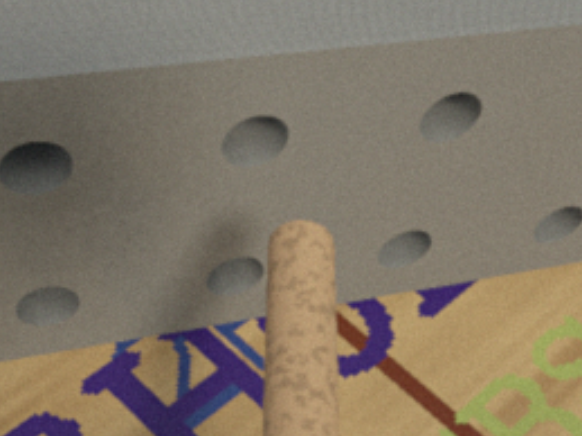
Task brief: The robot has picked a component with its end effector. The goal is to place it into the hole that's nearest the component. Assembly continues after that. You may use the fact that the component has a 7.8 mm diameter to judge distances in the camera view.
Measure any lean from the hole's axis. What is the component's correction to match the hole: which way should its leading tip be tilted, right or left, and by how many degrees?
Left, 15 degrees

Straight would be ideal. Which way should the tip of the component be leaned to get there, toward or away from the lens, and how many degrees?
Toward the lens, 13°

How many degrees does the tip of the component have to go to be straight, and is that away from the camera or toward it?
13°, toward the camera

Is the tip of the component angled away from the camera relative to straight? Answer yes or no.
yes

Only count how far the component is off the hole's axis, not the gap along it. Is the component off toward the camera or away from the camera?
toward the camera
